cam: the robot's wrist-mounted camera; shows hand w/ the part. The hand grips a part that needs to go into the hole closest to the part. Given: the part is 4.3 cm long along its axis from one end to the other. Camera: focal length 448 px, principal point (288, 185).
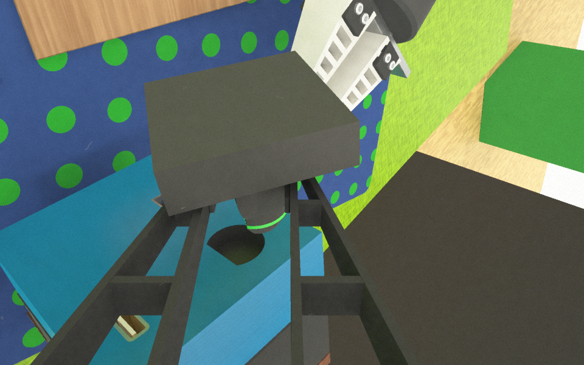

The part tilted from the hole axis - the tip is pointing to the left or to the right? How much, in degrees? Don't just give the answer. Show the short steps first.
Tip at (260, 220)
30 mm back along its center line: (245, 141)
If it were straight, that would be at (248, 139)
The difference has a component of 2.9 px to the left
At about 3.54 px/mm, that's 2.9 / 3.54 = 0.8 mm
Its rear end leans asin(0.8 / 30) = 2° that way, so its tip points to the right
Answer: 2° right
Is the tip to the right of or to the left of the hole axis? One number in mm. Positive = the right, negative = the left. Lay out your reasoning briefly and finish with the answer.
Tip at (260, 220), hole at (235, 244)
Gap along the axis ≈ 17.1 mm
Pushed straight in, it lands at (266, 257)
Its miss has a component of 28.2 px to the right
Scale that way ≈ 2.85 px/mm
Offset = 28.2 / 2.85 = 9.9 mm
Answer: 9.9
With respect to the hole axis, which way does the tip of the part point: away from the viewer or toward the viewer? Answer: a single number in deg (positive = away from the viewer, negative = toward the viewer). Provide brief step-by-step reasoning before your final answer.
Tip at (260, 220)
30 mm back along its center line: (245, 141)
If it were straight, that would be at (248, 139)
The difference has a component of 1.6 px toward the viewer
At about 1.75 px/mm, that's 1.6 / 1.75 = 0.9 mm
Its rear end leans asin(0.9 / 30) = 2° that way, so its tip points away from the viewer
Answer: 2
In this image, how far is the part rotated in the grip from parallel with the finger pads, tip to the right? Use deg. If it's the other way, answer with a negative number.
6
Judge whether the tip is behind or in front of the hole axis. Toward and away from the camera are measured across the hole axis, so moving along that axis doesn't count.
in front
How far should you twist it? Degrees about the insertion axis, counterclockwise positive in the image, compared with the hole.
+30
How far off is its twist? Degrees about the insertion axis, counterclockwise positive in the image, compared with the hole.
-30
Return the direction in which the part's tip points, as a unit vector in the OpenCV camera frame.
[0.10, 0.79, 0.61]
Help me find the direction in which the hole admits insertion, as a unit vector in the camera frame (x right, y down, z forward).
[0.08, 0.81, 0.58]
